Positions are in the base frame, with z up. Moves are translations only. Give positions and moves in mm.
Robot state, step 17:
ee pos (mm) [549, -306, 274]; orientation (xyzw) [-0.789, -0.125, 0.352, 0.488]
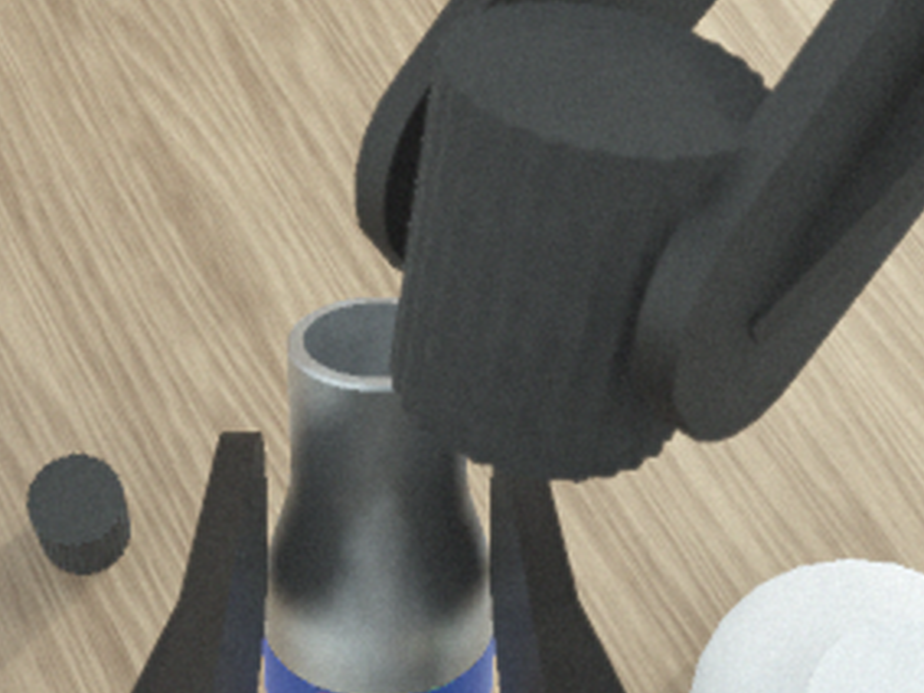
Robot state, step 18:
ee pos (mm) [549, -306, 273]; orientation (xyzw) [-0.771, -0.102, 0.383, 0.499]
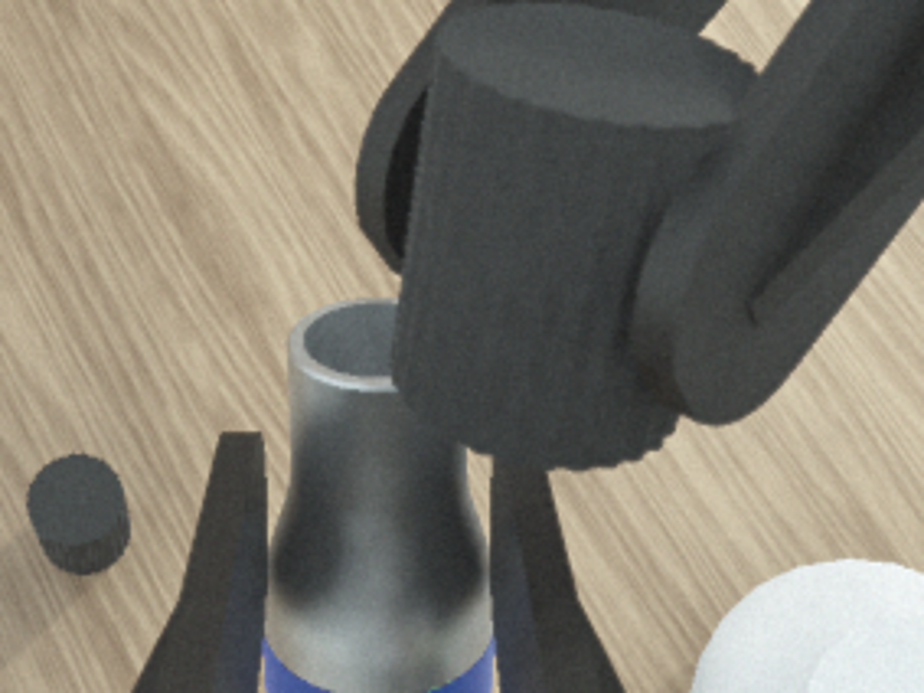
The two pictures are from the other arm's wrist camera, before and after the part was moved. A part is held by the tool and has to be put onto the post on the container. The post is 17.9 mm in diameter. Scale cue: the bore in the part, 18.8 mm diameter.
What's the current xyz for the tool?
[549, -306, 273]
